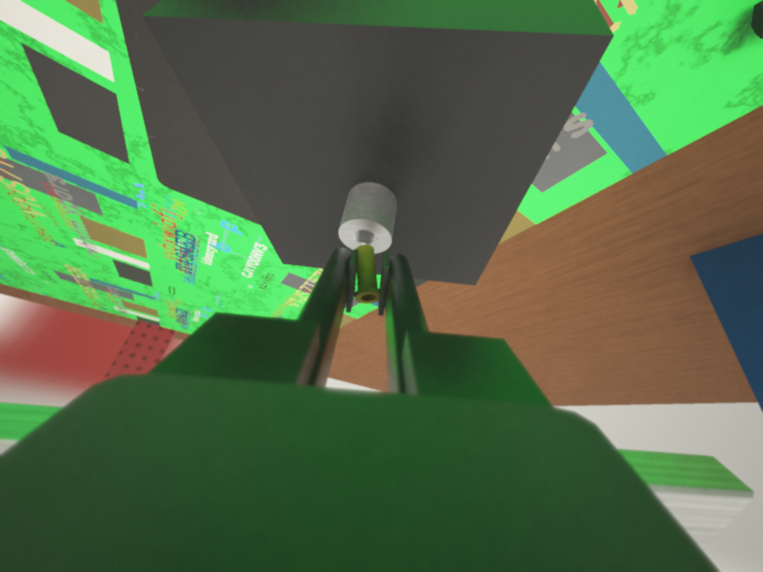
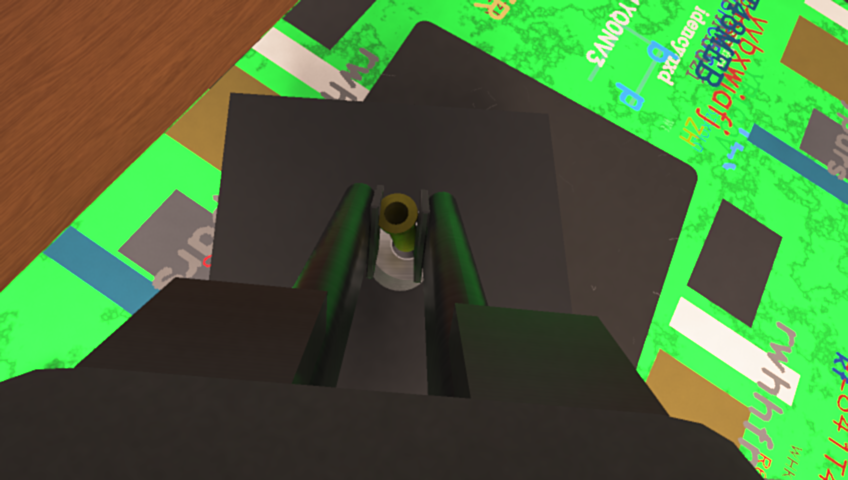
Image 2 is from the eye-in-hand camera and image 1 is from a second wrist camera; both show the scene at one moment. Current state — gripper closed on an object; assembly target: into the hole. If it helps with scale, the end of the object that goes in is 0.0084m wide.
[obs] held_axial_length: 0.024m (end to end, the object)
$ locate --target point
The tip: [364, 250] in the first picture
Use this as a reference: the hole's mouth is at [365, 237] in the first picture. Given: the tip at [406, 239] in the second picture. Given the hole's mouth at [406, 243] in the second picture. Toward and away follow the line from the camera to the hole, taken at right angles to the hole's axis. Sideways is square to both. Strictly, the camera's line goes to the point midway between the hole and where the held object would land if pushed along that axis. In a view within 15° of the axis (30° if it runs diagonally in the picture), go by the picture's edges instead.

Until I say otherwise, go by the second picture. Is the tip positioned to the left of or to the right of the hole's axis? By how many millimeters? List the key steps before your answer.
Tip at [406, 239], hole at [406, 243]
Gap along the axis ≈ 7.3 mm
Pushed straight in, it lands at [403, 245]
Its miss has a component of 2.3 px left
Scale that way ≈ 2.99 px/mm
Offset = 2.3 / 2.99 = 0.8 mm
So: 0.8 mm left
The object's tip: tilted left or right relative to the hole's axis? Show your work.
Tip at [406, 239]
20 mm back along its center line: [398, 217]
If it were straight, that would be at [415, 219]
The difference has a component of 16.3 px left
At about 3.67 px/mm, that's 16.3 / 3.67 = 4.4 mm
Its rear end leans asin(4.4 / 20) = 13° that way, so its tip points right
So: right
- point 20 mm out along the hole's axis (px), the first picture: [357, 274]
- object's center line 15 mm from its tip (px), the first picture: [367, 279]
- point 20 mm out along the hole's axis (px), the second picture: [415, 225]
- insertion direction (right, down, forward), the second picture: [-0.15, 0.27, 0.95]
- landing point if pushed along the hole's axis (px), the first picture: [367, 237]
